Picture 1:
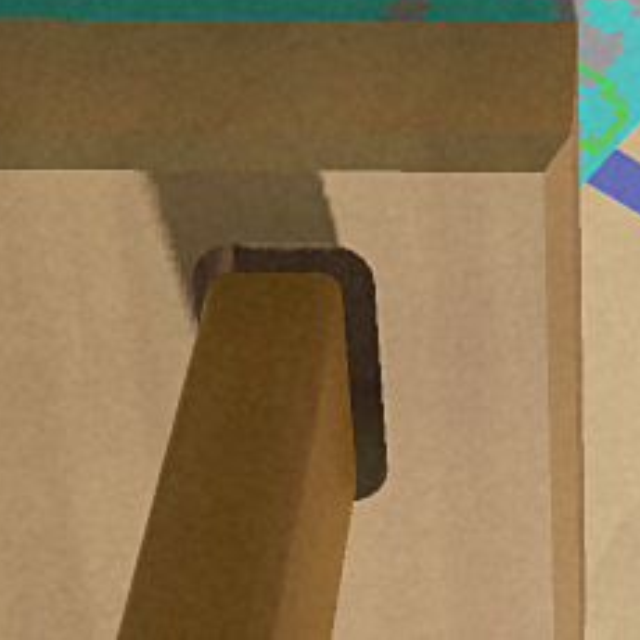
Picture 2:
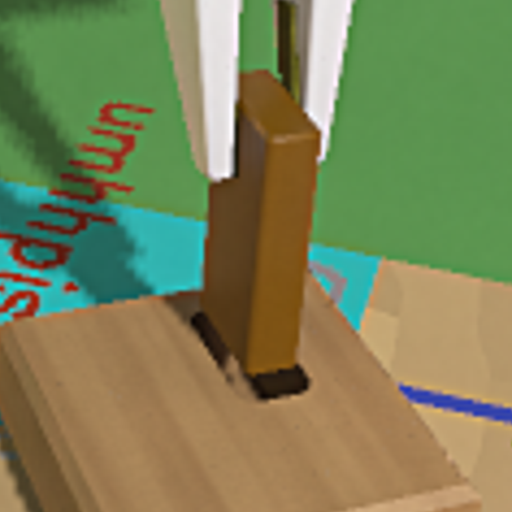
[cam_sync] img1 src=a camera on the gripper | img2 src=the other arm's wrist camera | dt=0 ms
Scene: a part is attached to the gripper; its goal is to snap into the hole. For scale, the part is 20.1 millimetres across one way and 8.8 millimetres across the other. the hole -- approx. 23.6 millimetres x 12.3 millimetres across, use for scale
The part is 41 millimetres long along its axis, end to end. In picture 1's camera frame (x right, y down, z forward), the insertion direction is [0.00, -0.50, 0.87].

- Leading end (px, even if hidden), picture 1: x=286, y=381
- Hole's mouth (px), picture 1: x=292, y=377
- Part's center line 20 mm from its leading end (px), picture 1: x=239, y=605
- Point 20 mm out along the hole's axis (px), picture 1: x=248, y=597
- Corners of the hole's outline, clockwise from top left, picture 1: x=187, y=242, x=372, y=243, x=390, y=502, x=219, y=501
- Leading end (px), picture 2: x=246, y=335
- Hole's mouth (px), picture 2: x=249, y=351
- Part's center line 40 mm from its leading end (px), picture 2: x=268, y=109
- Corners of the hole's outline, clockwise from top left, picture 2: x=184, y=313, x=256, y=301, x=318, y=390, x=242, y=405
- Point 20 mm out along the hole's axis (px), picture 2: x=260, y=242
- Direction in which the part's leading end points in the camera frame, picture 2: [-0.07, 0.89, 0.45]
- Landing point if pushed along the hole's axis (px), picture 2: x=245, y=345
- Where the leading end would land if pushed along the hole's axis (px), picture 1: x=290, y=361
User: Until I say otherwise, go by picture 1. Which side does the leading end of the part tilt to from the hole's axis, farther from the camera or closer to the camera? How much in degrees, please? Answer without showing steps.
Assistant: 0°
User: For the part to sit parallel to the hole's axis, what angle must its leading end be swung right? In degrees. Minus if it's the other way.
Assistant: 0
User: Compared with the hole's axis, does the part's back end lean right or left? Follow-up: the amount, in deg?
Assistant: 0°
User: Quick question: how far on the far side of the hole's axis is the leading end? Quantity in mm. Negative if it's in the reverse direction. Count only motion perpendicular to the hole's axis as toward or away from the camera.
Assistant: -1
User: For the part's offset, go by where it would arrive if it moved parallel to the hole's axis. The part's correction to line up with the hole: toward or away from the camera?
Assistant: Away
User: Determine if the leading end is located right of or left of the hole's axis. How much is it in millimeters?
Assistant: 0 mm
